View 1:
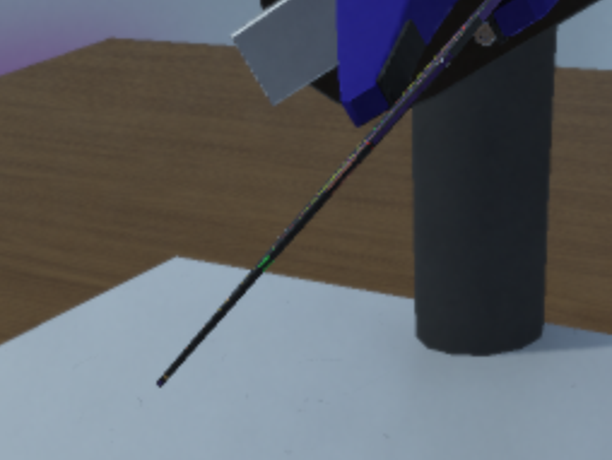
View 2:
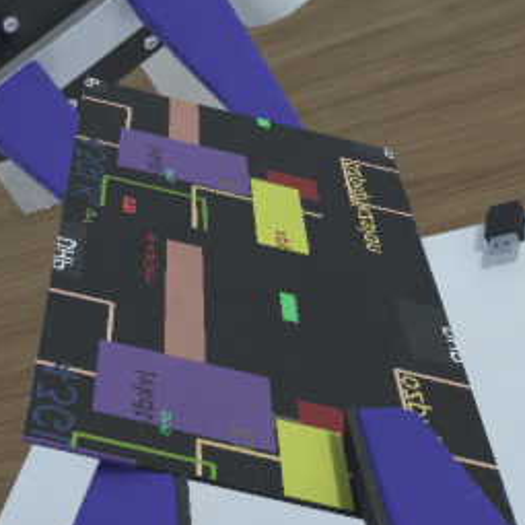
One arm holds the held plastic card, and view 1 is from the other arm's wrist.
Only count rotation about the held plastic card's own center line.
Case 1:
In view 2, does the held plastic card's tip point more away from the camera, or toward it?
away
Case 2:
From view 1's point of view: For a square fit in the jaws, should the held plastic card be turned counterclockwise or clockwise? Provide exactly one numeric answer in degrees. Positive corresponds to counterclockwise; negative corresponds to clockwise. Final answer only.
-17
